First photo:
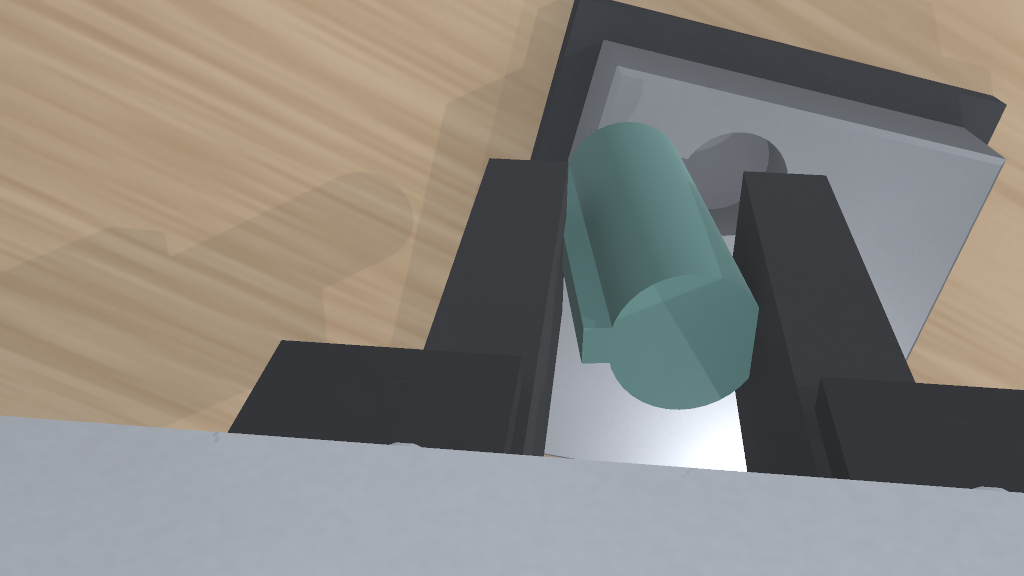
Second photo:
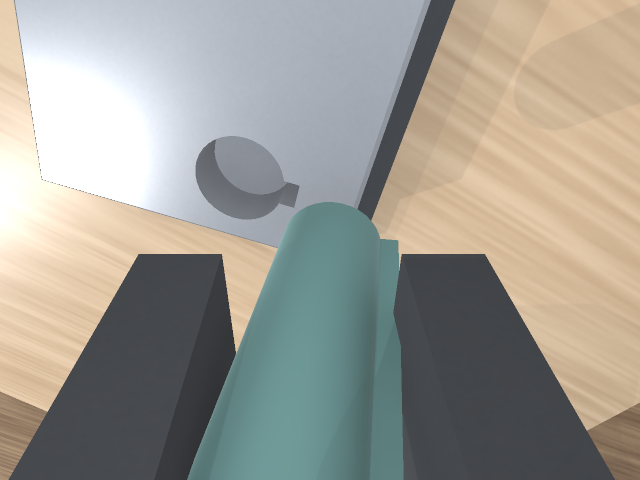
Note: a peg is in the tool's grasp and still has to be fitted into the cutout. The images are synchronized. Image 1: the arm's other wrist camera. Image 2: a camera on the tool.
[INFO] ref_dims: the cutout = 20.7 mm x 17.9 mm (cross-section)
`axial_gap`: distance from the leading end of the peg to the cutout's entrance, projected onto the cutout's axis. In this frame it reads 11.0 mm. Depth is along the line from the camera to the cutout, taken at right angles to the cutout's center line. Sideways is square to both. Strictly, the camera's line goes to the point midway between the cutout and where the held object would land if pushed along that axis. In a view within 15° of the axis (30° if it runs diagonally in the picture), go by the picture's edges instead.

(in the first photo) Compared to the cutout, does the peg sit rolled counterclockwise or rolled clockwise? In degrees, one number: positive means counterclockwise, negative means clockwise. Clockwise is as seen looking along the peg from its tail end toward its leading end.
13

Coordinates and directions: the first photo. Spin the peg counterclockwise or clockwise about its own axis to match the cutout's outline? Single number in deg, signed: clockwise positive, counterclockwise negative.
13

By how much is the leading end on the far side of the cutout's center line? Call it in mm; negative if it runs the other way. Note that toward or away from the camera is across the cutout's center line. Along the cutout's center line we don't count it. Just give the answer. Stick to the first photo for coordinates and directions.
-15

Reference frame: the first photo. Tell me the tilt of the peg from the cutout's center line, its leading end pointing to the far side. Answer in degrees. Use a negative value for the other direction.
-1
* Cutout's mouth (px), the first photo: [732, 185]
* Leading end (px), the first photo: [624, 177]
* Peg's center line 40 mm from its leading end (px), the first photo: [674, 312]
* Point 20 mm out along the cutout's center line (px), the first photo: [766, 237]
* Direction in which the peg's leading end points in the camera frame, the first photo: [-0.05, -0.48, 0.88]
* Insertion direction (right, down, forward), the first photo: [-0.05, -0.46, 0.88]
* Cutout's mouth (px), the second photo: [239, 180]
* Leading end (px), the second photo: [331, 245]
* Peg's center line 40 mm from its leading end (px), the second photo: [285, 464]
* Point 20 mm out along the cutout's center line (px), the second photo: [201, 235]
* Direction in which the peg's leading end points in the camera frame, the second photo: [0.15, -0.54, 0.82]
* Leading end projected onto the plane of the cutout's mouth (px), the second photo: [338, 214]
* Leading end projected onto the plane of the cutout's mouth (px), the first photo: [613, 151]

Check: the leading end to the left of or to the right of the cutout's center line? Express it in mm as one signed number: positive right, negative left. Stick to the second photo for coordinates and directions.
20
